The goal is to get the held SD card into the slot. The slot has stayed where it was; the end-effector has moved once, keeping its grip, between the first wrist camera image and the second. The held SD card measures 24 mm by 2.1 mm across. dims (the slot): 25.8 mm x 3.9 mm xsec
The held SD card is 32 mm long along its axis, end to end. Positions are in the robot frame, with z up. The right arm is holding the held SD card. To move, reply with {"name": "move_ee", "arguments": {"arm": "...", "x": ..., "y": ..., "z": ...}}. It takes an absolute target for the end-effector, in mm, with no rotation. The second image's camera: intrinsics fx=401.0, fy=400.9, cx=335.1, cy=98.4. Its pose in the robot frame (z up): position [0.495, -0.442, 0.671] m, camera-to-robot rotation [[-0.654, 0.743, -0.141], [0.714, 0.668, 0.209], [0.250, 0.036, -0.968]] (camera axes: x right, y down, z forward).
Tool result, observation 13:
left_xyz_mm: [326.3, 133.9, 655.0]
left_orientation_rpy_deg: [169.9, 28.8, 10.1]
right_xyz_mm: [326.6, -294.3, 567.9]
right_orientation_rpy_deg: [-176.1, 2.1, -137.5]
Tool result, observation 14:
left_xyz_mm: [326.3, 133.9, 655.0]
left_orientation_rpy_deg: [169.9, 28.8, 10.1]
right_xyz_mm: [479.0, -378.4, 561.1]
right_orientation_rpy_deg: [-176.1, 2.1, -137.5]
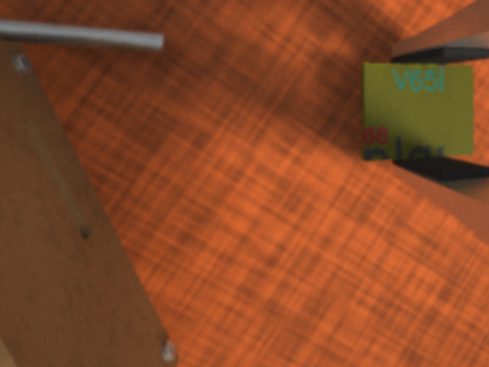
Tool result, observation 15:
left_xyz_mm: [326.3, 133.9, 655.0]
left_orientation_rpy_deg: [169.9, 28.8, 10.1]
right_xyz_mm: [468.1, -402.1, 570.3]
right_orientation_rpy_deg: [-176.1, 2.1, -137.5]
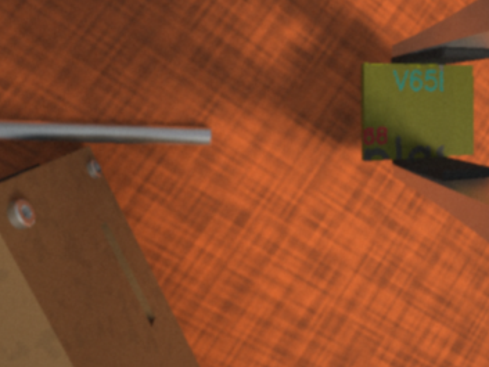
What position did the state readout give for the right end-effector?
[468.1, -402.1, 570.3]

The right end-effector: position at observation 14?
[479.0, -378.4, 561.1]

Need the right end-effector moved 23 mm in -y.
{"name": "move_ee", "arguments": {"arm": "right", "x": 468.1, "y": -425.1, "z": 570.3}}

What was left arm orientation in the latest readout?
[169.9, 28.8, 10.1]
